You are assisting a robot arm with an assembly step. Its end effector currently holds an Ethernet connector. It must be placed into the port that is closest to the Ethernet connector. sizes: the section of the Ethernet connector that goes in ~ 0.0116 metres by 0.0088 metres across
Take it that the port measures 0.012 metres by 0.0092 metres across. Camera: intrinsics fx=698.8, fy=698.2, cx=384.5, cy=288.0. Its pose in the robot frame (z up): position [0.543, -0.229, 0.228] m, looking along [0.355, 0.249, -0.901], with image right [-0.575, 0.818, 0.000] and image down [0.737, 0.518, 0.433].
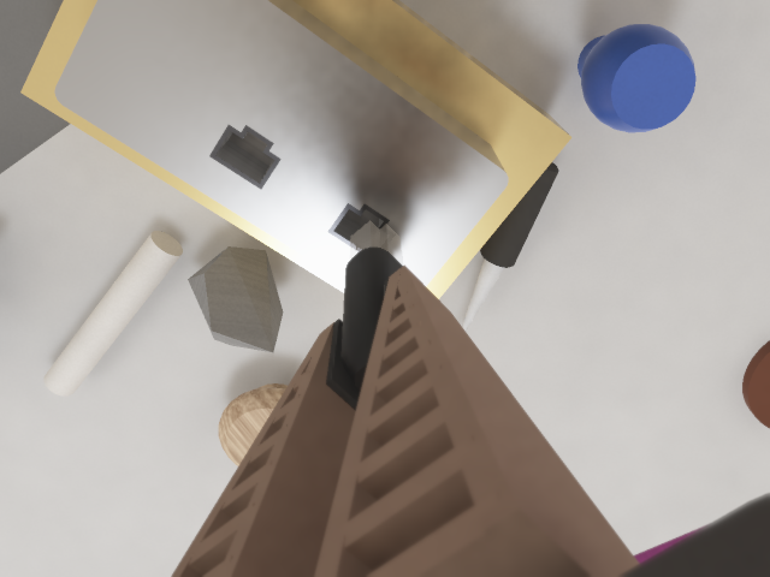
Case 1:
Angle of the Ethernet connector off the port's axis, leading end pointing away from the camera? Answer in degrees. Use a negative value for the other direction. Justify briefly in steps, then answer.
If it were straight, the Ethernet connector would be seen about 22° from end-on
It's seen about 28° from end-on
Its rear end leans 28 - 22 = 6° away from the camera, so its leading end points toward the camera
Answer: -6
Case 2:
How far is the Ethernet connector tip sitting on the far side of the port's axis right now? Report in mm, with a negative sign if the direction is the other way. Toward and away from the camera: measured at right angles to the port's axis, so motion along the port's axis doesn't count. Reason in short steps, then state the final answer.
Leading end at [376, 243], port at [361, 233]
Gap along the axis ≈ 0.8 mm
Pushed straight in, it lands at [376, 242]
Its miss has a component of 8.3 px away from the camera
Scale that way ≈ 3.79 px/mm
Offset = 8.3 / 3.79 = 2.2 mm
Answer: 2.2
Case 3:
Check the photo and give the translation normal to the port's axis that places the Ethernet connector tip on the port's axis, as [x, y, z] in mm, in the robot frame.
[0.1, -4.4, 0.0]
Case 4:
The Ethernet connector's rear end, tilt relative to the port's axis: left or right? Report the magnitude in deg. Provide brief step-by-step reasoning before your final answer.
Leading end at [376, 243]
30 mm back along its center line: [378, 310]
If it were straight, that would be at [374, 298]
The difference has a component of 4.5 px right
At about 4.82 px/mm, that's 4.5 / 4.82 = 0.9 mm
Its rear end leans asin(0.9 / 30) = 2° that way, so its leading end points left
Answer: Right, 2°
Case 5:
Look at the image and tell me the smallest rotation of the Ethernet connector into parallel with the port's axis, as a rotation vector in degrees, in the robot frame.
[5, -4, 0]
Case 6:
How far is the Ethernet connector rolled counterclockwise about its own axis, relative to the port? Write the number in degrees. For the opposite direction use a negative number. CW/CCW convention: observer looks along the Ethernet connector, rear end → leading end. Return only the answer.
-13
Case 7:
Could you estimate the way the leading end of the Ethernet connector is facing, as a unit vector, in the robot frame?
[-0.07, -0.08, -0.99]
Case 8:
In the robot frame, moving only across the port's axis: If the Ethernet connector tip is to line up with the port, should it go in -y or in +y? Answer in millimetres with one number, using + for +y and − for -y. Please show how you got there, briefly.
Move right ≈ -3.8 mm, along [-0.52, 0.85, 0.00]
Move away from the camera ≈ -2.2 mm, along [0.85, 0.52, 0.00]
y: -3.8 × 0.85 + -2.2 × 0.52 = -4.4 mm
Answer: -4.4
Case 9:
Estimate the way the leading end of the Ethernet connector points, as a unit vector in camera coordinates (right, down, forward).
[-0.02, -0.52, 0.85]
